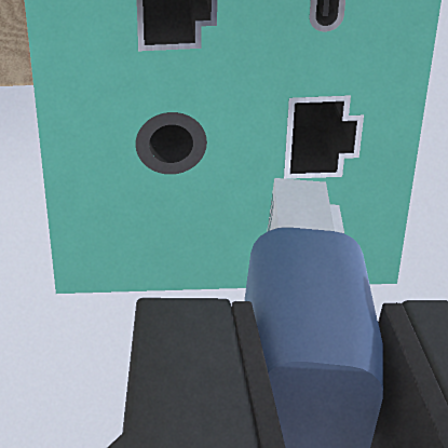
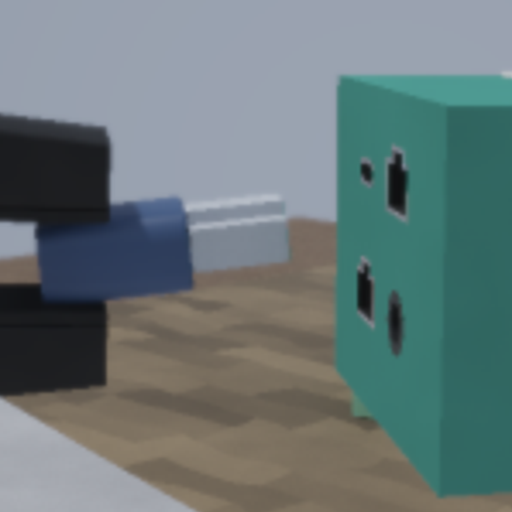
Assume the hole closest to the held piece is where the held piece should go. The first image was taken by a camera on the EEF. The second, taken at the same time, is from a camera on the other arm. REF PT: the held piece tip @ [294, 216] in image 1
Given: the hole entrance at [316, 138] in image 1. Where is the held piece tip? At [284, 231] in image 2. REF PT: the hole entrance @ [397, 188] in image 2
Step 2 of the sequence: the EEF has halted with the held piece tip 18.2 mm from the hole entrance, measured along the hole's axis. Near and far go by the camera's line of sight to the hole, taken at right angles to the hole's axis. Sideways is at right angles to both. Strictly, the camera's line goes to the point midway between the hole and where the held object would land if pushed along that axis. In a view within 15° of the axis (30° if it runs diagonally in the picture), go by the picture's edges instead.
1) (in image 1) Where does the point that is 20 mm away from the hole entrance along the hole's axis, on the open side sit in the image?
[344, 212]
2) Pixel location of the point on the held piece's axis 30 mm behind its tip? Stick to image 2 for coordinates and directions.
[90, 253]
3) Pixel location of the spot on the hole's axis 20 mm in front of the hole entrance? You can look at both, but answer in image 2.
[271, 191]
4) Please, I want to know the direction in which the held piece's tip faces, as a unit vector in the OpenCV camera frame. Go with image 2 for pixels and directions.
[0.98, -0.11, 0.17]
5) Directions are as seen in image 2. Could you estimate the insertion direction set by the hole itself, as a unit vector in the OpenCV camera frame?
[0.97, -0.02, 0.23]
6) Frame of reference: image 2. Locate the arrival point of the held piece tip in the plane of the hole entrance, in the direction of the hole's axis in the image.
[399, 228]
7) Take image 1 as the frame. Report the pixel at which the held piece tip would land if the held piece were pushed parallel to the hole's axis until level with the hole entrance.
[274, 148]
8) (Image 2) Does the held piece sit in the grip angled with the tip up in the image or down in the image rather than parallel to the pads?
Up
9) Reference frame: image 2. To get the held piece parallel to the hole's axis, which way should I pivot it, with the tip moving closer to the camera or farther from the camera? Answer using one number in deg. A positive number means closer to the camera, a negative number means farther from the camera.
-3
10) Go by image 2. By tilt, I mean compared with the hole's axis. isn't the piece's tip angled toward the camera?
yes
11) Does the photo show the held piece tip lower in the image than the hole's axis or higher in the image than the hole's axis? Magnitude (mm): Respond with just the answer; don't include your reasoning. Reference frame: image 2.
Lower, 6 mm
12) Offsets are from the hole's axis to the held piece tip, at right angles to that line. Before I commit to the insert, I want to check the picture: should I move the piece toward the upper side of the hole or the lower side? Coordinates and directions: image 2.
Move it toward the upper side in the picture.
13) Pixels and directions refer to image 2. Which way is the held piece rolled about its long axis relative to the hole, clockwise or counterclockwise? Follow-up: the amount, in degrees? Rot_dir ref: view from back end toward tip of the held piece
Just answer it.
Clockwise, 4°
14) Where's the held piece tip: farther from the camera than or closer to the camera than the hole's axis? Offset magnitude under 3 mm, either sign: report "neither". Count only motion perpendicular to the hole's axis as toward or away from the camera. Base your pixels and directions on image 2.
neither
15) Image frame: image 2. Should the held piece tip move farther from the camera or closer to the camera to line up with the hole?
Farther
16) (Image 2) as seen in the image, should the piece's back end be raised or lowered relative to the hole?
it should be raised.
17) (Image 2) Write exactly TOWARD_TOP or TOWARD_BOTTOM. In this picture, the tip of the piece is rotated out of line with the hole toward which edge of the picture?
TOWARD_TOP
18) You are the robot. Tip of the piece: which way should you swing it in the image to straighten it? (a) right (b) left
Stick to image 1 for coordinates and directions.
b
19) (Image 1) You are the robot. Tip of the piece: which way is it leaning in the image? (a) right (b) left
a
